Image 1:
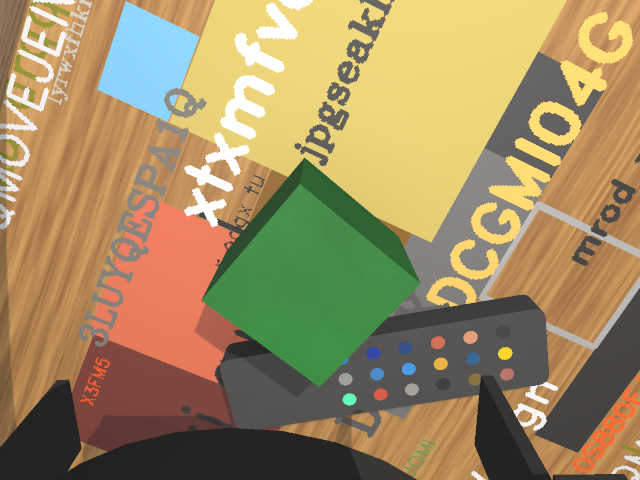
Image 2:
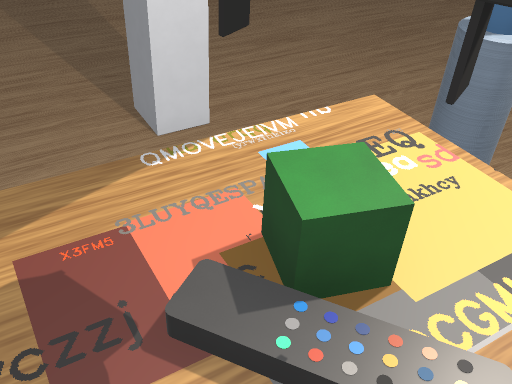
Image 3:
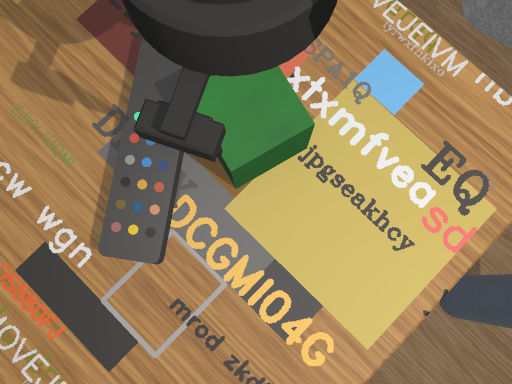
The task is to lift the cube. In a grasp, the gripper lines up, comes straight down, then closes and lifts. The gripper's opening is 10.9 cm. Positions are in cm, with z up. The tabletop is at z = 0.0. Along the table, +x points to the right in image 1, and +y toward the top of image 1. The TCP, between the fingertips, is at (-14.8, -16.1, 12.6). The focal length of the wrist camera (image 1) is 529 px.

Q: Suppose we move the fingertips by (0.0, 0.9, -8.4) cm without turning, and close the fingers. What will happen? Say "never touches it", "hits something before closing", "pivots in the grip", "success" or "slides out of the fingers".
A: success

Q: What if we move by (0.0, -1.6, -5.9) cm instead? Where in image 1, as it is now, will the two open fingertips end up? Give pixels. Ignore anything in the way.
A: (148, 354) and (430, 351)

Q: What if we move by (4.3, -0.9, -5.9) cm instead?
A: (259, 336) and (543, 334)
